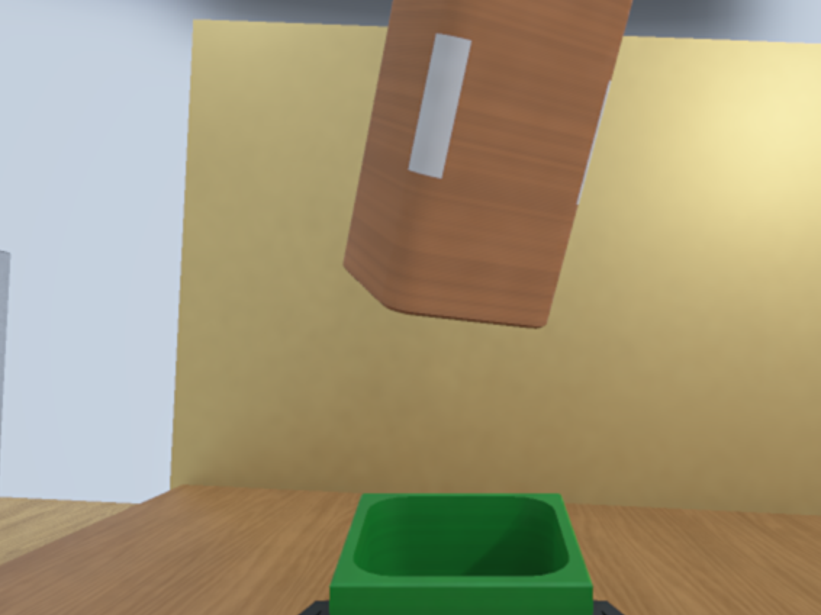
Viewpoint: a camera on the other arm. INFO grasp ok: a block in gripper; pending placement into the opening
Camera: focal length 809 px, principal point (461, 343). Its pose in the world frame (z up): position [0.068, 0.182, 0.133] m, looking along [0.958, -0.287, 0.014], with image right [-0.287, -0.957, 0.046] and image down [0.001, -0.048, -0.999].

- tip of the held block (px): (440, 296)
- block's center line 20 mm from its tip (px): (478, 130)
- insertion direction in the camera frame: [0.00, 0.99, 0.16]
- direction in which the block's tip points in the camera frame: [-0.22, 0.94, 0.27]
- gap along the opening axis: 30.5 mm
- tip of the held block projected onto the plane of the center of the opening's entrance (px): (441, 535)

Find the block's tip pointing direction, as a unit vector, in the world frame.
[0.32, 0.09, -0.94]

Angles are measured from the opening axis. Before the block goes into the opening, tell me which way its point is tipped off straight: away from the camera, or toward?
Away

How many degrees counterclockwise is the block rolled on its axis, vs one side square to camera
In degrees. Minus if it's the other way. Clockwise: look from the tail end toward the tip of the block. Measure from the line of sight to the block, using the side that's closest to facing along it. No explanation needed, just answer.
25.0

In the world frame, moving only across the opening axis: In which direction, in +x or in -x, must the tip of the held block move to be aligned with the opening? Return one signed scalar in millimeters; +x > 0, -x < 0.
0.5

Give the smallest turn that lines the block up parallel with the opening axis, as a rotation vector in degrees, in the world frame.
[-10, 10, -3]

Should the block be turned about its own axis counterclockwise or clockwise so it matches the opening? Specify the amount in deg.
24.3° clockwise

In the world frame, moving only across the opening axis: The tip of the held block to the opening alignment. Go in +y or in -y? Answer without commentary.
-y

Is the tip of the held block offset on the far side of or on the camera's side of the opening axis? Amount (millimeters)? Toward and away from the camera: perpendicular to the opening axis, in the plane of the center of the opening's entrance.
1.2 mm to the camera's side
